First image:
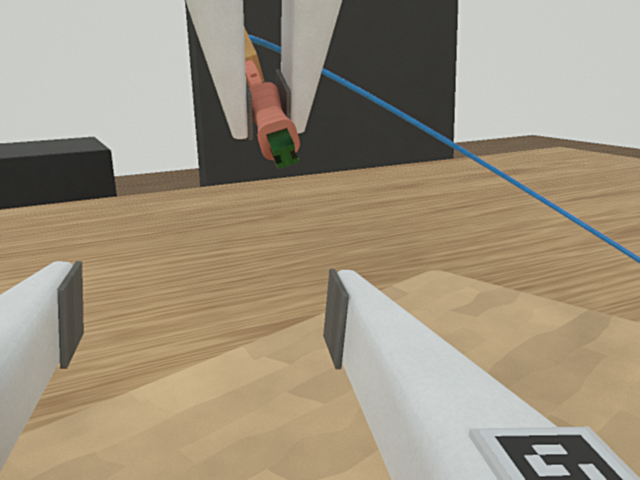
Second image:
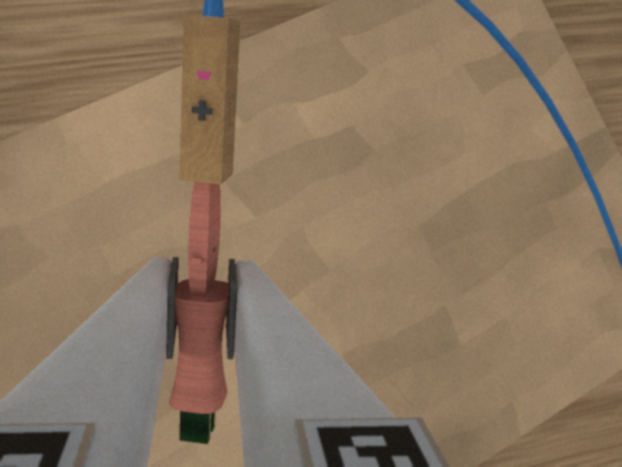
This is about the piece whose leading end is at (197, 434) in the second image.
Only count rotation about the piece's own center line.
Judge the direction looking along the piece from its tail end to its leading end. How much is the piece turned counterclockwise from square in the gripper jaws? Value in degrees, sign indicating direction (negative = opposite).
-13.6
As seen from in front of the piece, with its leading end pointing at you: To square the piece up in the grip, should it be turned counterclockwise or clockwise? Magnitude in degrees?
13.6° clockwise
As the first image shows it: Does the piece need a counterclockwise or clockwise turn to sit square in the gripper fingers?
Clockwise
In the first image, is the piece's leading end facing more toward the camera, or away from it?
Toward
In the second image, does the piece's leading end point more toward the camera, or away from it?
Away
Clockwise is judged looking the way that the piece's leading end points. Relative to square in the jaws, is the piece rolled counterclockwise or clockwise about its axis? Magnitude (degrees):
13.6° clockwise
